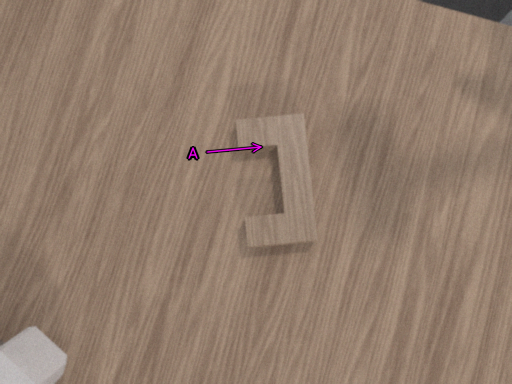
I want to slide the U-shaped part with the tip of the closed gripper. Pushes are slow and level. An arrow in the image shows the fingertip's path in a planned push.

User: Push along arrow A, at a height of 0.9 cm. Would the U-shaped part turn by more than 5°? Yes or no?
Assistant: Yes
